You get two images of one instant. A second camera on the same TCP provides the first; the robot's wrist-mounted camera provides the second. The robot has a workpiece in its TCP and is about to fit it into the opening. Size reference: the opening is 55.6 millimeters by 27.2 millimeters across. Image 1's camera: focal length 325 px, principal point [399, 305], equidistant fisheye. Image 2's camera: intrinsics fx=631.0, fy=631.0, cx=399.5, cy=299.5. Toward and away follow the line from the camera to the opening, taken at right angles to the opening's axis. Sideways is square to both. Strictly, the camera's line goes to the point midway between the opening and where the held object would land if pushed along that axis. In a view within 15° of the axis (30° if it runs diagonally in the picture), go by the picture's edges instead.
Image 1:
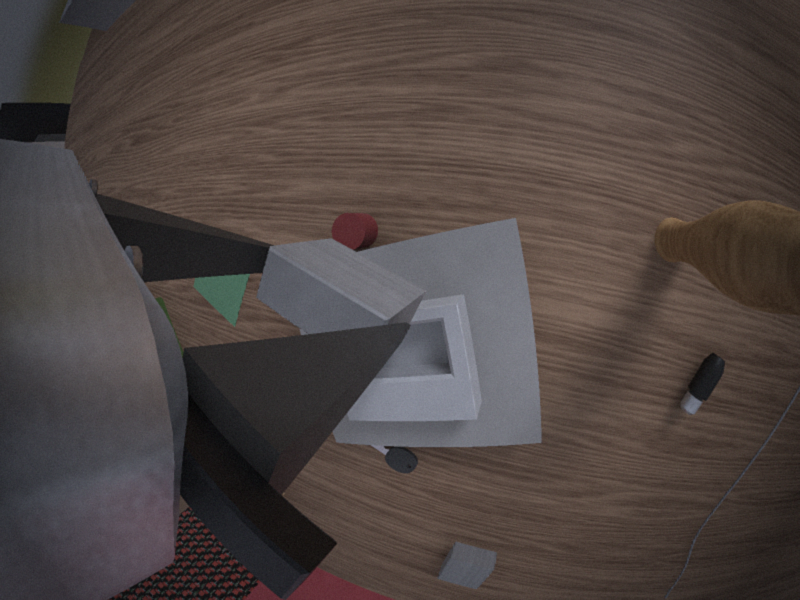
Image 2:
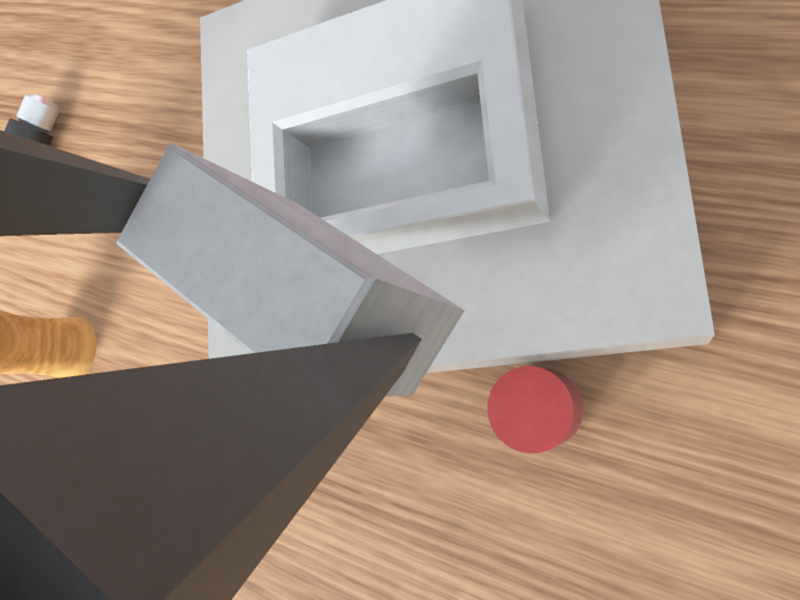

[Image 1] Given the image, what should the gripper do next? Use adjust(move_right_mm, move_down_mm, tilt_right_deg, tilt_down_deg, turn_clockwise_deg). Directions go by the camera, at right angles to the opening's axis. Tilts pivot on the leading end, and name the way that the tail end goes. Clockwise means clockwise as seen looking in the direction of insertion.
adjust(6.4, 37.5, -1, 0, -39)
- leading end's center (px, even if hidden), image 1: [368, 283]
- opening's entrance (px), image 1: [391, 354]
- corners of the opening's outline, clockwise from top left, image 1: [338, 334], [440, 321], [450, 375], [351, 381]
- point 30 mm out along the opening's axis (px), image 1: [365, 380]
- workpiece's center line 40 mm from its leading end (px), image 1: [318, 305]
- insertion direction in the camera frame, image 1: [0.34, -0.24, 0.91]
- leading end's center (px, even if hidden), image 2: [354, 294]
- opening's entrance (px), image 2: [374, 150]
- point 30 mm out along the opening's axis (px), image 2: [311, 100]
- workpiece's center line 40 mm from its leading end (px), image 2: [241, 262]
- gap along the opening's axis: 11.4 mm
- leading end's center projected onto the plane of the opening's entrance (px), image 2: [375, 300]
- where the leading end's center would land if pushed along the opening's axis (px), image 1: [378, 279]
